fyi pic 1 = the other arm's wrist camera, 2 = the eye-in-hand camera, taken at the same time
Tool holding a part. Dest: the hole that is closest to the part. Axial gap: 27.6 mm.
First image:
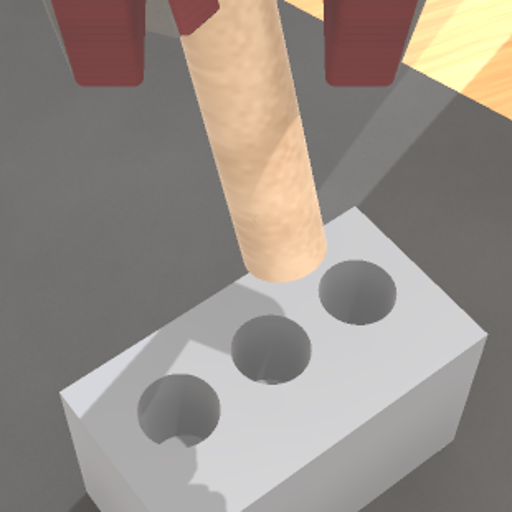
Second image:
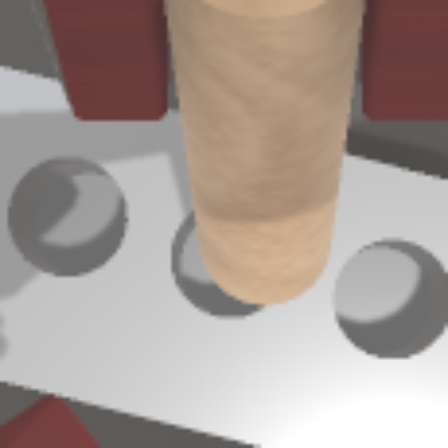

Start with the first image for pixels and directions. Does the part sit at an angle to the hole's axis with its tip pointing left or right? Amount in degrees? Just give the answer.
right, 12°
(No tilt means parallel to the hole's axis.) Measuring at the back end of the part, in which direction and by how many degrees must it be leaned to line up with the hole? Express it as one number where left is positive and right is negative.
-12°
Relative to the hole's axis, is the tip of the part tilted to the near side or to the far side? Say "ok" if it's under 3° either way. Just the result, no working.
near side
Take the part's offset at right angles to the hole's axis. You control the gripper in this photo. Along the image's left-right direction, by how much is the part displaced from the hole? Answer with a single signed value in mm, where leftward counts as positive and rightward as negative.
-1.9 mm
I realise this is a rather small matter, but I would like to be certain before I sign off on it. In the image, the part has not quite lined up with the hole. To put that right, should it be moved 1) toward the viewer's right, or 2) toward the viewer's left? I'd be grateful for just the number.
2
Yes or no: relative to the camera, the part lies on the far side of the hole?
Yes
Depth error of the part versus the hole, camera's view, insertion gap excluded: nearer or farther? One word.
farther
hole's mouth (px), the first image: x=271, y=349
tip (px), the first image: x=284, y=251
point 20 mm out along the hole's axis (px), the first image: x=273, y=294
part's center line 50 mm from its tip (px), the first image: x=229, y=25
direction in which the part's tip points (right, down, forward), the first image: [0.20, 0.69, 0.70]
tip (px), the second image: x=265, y=241
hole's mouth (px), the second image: x=230, y=258
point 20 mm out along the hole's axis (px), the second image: x=226, y=252
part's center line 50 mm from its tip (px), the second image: x=265, y=76
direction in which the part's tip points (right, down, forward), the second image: [0.00, 0.22, 0.98]
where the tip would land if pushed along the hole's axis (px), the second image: x=265, y=250
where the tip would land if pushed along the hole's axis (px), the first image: x=281, y=330
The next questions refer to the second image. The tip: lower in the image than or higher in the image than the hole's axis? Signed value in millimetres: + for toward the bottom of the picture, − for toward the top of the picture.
-1.1
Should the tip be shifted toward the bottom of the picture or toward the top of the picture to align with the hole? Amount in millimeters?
down, 1.1 mm
